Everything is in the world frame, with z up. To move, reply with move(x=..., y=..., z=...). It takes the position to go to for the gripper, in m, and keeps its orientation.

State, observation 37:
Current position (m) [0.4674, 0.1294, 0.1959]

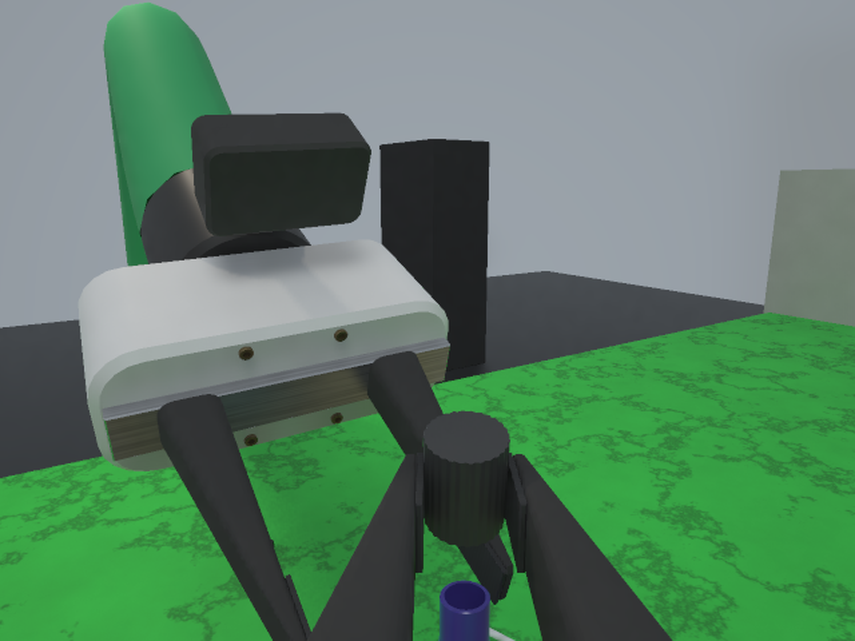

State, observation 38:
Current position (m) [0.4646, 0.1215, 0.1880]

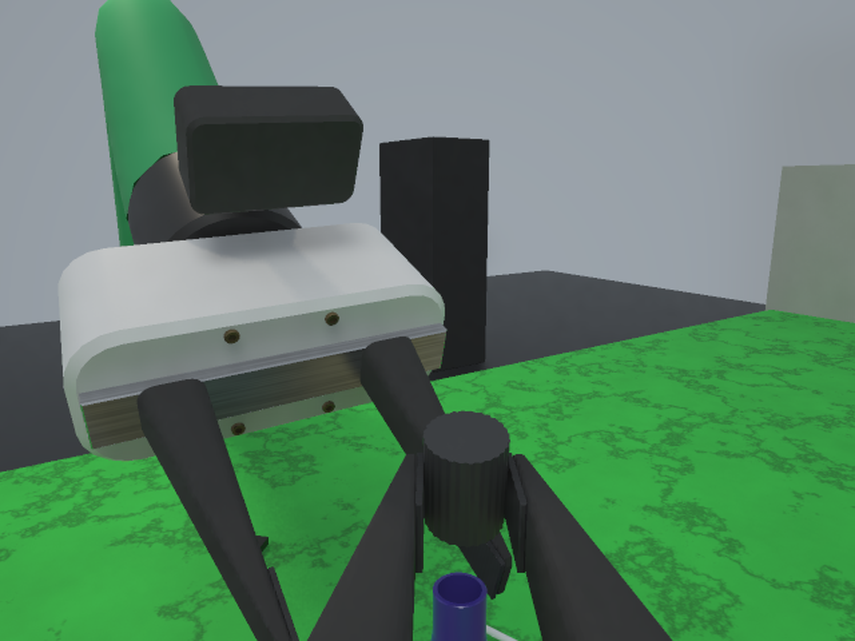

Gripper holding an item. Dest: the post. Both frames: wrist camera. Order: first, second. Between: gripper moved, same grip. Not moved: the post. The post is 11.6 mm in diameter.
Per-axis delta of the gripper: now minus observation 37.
[-0.0028, -0.0079, -0.0079]
